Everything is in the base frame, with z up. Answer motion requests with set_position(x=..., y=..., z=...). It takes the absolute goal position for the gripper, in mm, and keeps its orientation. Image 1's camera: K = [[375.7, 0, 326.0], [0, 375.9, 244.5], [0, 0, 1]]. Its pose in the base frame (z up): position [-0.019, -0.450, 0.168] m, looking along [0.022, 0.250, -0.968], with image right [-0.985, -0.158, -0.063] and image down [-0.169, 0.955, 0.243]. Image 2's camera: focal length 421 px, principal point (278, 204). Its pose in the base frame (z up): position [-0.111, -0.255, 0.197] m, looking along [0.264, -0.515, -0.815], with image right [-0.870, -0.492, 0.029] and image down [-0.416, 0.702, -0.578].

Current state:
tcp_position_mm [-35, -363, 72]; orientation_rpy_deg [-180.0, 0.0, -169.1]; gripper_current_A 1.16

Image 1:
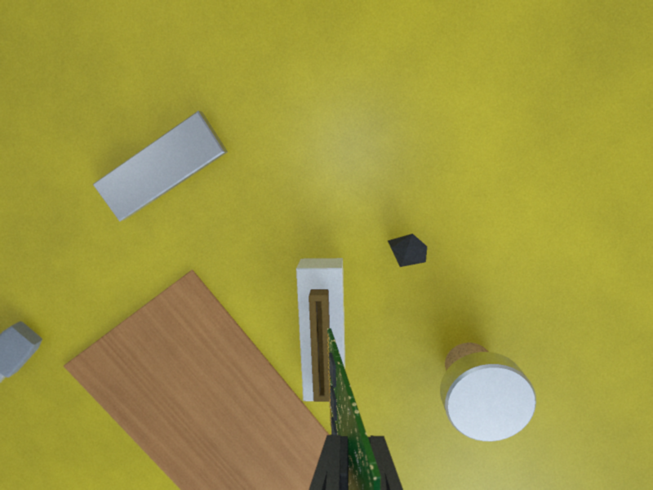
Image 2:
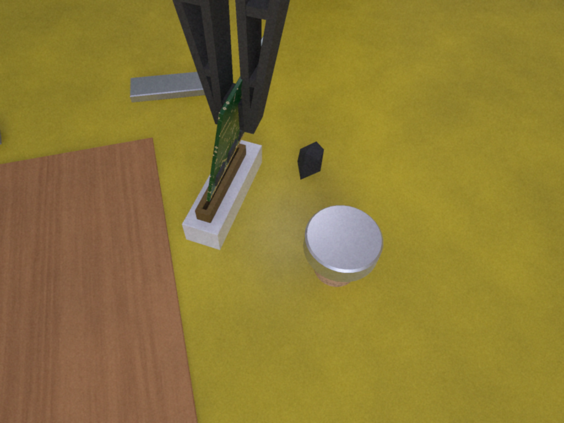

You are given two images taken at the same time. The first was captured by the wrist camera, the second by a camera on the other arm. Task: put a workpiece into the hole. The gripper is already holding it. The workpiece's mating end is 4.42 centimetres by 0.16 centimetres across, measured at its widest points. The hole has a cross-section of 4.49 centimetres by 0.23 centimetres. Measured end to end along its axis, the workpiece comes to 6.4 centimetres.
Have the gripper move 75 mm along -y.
set_position(x=-35, y=-438, z=72)
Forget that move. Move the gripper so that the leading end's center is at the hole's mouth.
set_position(x=-29, y=-366, z=58)
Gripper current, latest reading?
1.16 A
